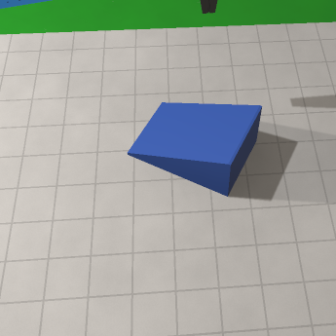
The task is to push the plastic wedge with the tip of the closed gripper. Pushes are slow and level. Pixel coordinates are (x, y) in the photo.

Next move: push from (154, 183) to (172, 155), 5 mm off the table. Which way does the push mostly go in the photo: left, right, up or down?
up

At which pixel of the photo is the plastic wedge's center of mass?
(207, 142)

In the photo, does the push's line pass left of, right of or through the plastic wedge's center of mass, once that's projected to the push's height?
Left of it

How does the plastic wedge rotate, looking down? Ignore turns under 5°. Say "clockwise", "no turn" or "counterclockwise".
clockwise
